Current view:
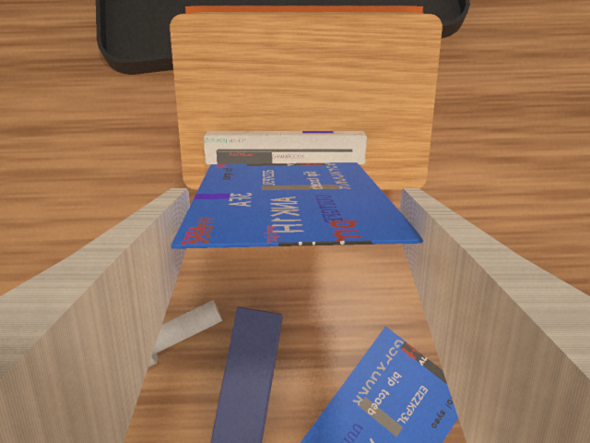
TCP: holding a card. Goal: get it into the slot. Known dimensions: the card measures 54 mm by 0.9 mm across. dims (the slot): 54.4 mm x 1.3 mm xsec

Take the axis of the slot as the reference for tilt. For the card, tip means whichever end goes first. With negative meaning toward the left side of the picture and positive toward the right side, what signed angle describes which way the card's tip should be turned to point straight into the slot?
+3°

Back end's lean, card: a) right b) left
a

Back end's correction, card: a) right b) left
b

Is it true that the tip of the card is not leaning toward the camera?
Yes

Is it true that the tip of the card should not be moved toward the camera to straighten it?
No
